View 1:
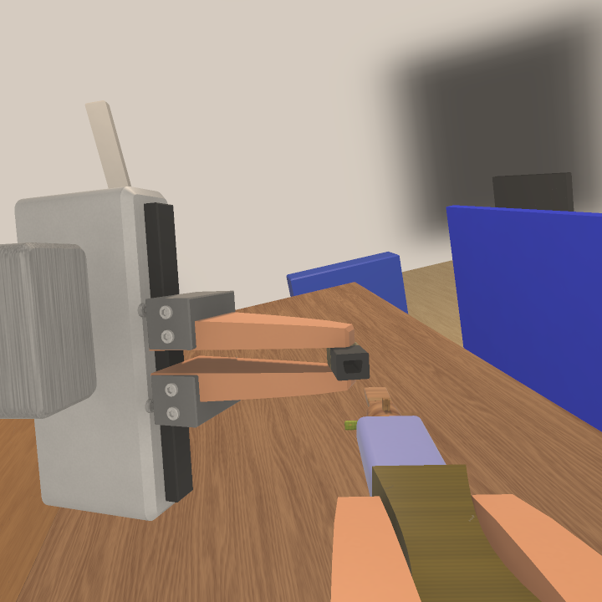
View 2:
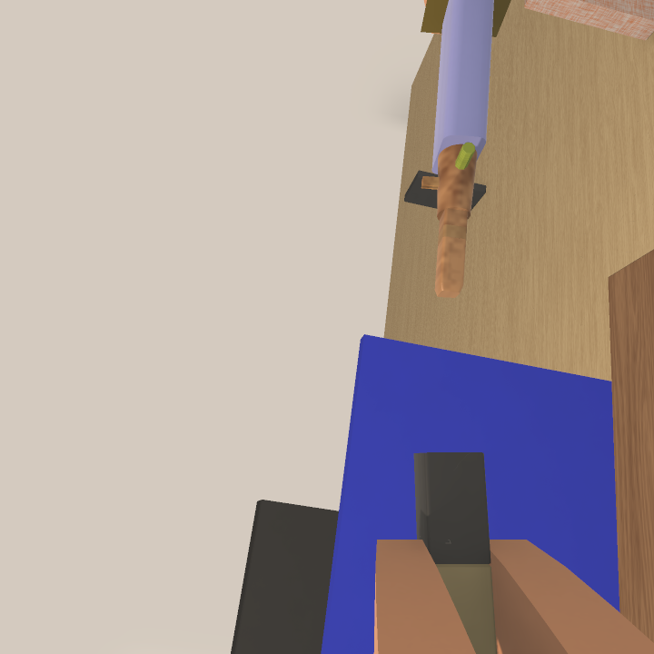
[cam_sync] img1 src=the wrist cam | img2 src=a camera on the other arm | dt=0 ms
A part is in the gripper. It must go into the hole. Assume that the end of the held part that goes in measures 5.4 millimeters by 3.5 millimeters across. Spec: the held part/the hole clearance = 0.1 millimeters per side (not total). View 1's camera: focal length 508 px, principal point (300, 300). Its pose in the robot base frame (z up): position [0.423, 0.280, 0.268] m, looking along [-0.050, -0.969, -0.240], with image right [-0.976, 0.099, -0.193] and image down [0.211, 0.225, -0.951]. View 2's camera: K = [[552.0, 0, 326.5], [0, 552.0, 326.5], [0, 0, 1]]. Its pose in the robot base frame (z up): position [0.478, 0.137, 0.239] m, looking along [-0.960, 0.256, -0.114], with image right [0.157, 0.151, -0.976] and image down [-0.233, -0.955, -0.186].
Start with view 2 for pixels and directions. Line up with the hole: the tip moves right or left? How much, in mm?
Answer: Left, 1 mm
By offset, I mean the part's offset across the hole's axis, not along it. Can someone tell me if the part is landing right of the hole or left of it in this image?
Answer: It's landing right of it.
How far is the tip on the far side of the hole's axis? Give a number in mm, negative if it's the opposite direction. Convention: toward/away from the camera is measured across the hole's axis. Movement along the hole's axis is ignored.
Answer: +2
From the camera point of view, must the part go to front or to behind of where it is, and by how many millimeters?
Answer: To front, 2 mm
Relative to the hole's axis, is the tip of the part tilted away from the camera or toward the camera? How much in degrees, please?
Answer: Away, 3°
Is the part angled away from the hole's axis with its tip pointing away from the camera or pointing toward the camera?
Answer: Away
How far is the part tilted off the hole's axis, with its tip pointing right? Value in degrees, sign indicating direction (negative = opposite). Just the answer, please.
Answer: -6
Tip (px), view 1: (374, 392)
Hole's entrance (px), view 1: (352, 366)
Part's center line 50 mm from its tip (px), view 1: (420, 511)
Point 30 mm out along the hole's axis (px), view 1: (374, 393)
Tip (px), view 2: (448, 294)
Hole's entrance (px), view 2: (446, 453)
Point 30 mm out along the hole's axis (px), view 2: (436, 247)
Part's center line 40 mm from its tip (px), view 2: (464, 52)
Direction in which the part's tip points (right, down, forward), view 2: [-0.10, 0.98, -0.16]
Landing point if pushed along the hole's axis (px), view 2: (457, 453)
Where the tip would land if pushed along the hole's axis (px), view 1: (357, 372)
